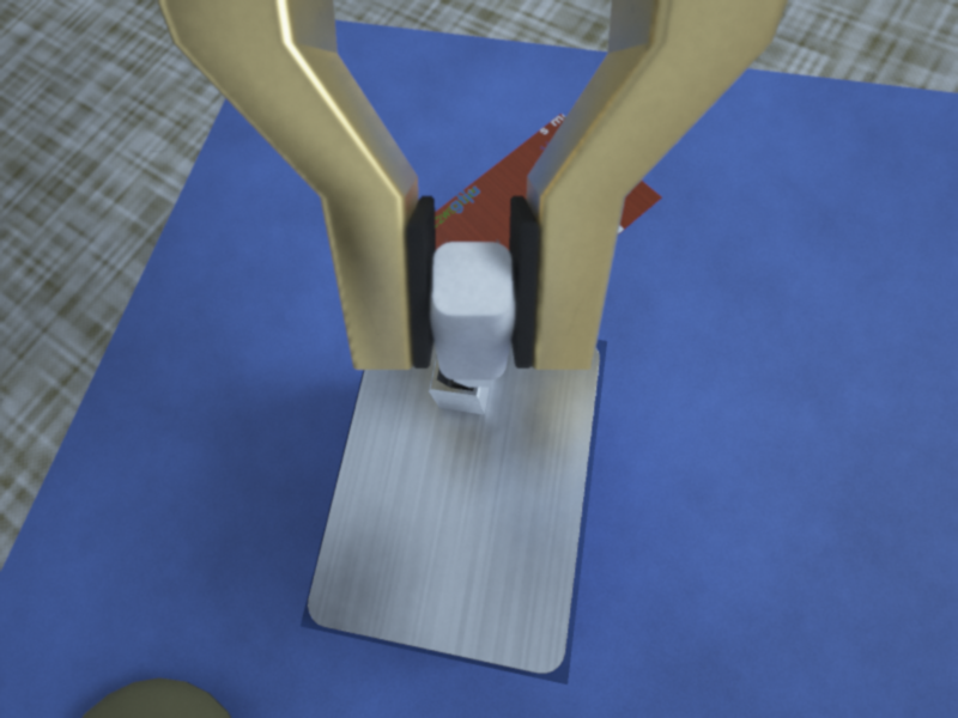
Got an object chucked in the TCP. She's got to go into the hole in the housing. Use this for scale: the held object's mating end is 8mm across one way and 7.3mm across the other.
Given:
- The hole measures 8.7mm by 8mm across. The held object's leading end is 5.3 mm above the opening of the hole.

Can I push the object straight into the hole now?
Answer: No. Swing the object's back end 5° left and 3° to the far side, pivoting on its tip. Roll it 10° clockwise, as seen from its back end. Shift the object 3 mm left and 3 mm to the far side. Then guide it straight in.
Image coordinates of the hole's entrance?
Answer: [458, 368]
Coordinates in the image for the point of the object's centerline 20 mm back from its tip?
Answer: [472, 332]
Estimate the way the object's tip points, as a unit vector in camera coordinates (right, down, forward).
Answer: [0.00, 0.29, 0.96]
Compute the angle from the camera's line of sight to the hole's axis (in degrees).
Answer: 20°
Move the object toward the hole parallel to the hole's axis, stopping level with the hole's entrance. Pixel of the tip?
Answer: [475, 375]
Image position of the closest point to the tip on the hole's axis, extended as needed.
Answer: [454, 360]
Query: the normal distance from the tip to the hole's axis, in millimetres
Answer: 4 mm
